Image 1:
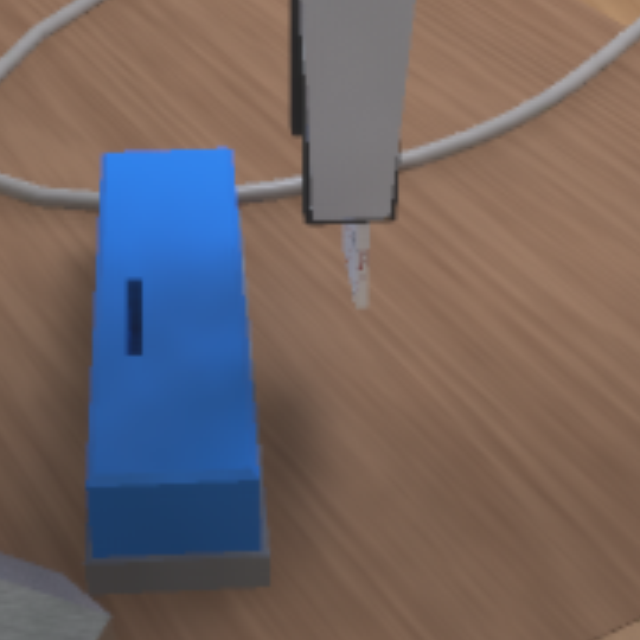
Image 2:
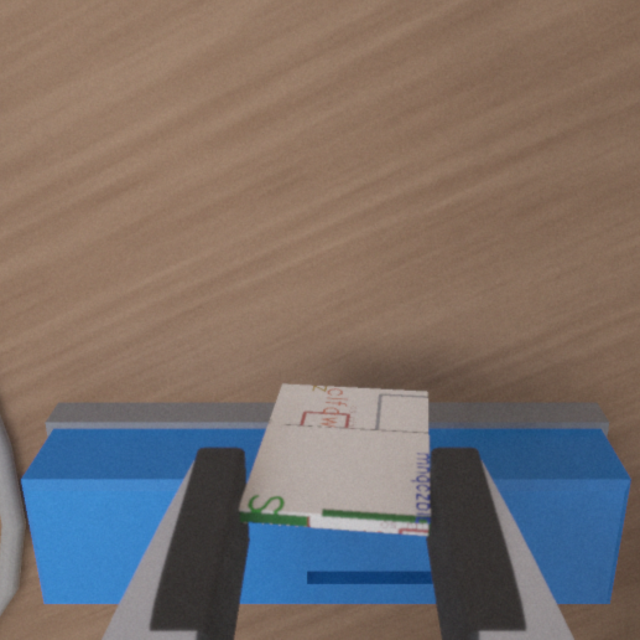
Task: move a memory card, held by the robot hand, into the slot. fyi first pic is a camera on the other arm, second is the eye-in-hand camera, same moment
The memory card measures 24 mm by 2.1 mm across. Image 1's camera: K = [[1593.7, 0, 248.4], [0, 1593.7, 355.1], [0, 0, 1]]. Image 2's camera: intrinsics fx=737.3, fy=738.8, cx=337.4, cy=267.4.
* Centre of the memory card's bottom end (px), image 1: (354, 278)
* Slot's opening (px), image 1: (134, 316)
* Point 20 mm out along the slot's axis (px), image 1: (127, 228)
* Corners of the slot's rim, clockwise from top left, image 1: (126, 279), (142, 279), (142, 355), (125, 356)
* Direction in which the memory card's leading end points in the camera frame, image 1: [0.02, 0.86, 0.52]
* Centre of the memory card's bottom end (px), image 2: (354, 392)
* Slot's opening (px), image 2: (372, 577)
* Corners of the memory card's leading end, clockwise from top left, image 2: (282, 383), (427, 391), (427, 402), (282, 394)
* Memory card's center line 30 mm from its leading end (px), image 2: (334, 512)
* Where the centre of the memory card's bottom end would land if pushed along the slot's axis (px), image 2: (354, 380)
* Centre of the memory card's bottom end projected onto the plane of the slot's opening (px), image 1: (354, 295)
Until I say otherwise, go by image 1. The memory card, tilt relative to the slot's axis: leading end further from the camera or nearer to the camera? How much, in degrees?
Nearer, 6°
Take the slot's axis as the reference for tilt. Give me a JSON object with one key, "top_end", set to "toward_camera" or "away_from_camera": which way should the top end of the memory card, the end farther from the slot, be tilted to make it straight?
{"top_end": "toward_camera"}
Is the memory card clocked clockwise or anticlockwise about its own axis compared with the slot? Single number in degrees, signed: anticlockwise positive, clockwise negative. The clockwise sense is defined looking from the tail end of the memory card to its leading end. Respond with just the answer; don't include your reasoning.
0
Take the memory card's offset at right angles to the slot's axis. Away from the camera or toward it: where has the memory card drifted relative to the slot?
Away from it
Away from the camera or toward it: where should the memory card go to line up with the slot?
Toward it
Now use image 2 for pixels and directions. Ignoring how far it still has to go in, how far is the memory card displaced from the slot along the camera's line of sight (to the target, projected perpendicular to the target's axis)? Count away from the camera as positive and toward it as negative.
-42.8 mm
